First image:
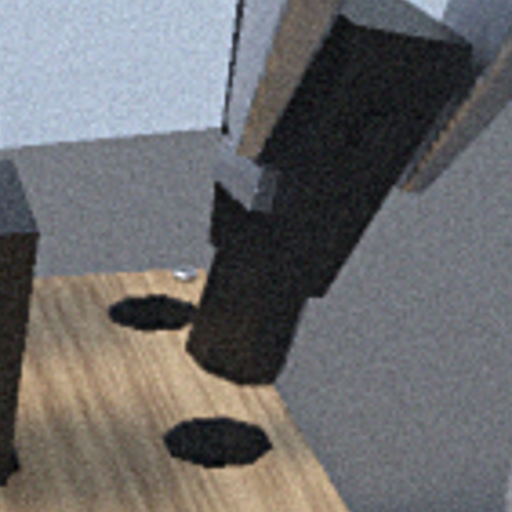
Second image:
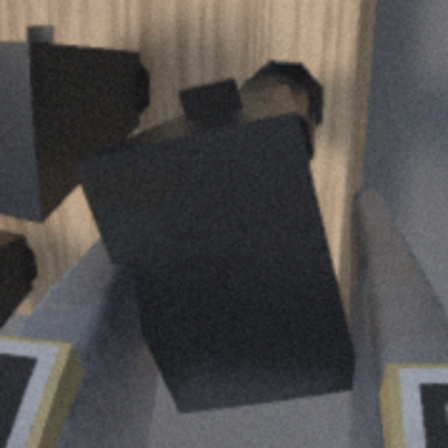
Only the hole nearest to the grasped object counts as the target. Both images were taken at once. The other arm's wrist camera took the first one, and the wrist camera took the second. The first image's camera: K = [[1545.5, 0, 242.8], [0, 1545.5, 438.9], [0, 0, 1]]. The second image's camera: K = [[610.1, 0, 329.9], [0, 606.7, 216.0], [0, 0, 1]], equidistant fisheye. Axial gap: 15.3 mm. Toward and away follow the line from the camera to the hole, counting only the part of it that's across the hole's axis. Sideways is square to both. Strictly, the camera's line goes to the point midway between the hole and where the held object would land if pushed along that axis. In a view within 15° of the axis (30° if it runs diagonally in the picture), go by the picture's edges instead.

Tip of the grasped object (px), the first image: (232,362)
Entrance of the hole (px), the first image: (217,441)
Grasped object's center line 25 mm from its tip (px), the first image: (276,234)
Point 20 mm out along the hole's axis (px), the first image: (220,340)
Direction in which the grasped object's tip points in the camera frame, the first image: [-0.30, 0.84, 0.45]
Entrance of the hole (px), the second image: (283,101)
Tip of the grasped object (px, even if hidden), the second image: (272,113)
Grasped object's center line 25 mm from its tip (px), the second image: (261,154)
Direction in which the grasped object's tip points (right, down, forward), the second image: [-0.01, -0.44, 0.90]
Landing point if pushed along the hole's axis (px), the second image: (294,100)
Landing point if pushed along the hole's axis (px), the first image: (229,438)
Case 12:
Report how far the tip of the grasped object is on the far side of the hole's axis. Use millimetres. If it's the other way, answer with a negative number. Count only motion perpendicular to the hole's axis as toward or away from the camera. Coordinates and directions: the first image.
1.2
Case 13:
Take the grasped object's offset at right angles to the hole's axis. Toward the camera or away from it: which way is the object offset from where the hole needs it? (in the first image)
Away
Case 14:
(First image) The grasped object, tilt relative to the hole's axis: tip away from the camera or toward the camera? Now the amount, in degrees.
0.2 deg away
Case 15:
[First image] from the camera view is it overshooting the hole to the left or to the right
to the right
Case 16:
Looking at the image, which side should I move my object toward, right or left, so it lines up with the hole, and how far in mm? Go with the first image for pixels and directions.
Left, 2.3 mm
